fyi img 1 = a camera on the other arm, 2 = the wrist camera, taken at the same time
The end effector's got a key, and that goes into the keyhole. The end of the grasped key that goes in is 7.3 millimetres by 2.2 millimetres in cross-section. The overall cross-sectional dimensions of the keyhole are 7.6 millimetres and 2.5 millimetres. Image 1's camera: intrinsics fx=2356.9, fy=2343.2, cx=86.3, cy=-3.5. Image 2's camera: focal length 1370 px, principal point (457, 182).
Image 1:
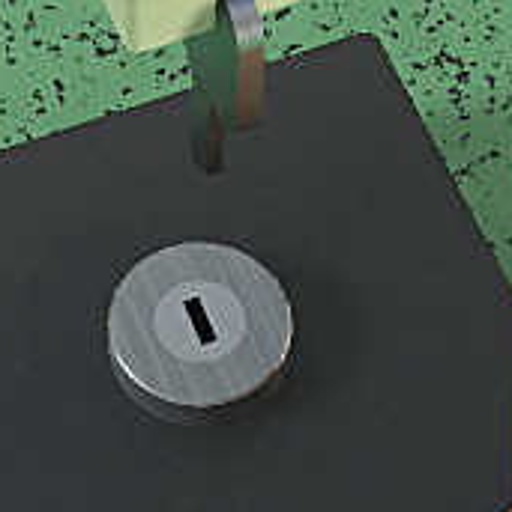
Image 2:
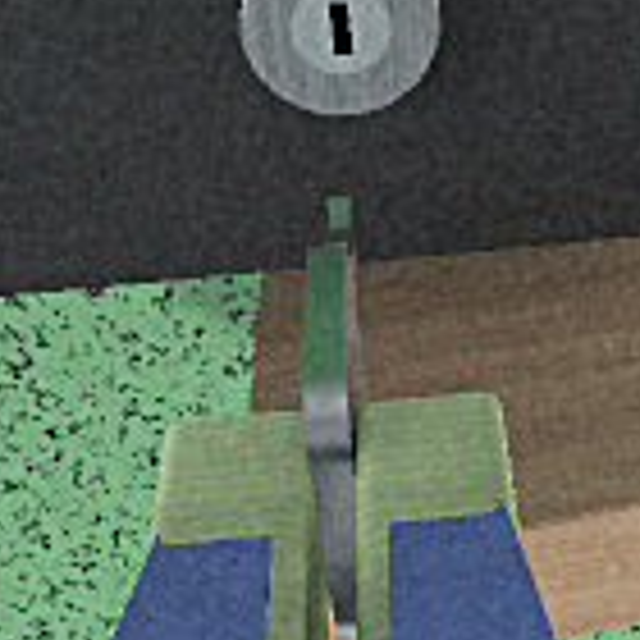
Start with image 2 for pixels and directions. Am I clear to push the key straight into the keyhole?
Yes. It's lined up and straight, so push it straight in.
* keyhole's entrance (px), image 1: (199, 320)
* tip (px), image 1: (203, 162)
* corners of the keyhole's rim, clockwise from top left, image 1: (182, 301), (198, 296), (217, 340), (201, 345)
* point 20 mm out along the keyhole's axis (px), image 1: (201, 255)
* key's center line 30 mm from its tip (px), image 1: (207, 33)
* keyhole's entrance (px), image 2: (340, 28)
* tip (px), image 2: (340, 204)
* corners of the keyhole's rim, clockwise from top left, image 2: (328, 3), (347, 1), (353, 53), (334, 55)
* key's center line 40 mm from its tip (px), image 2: (343, 466)
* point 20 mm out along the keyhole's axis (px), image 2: (340, 97)
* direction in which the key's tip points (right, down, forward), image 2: [-0.08, -0.51, 0.86]
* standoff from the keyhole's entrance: 44.9 mm
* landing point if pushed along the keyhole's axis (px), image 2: (342, 28)
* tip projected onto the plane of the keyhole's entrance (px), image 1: (200, 320)
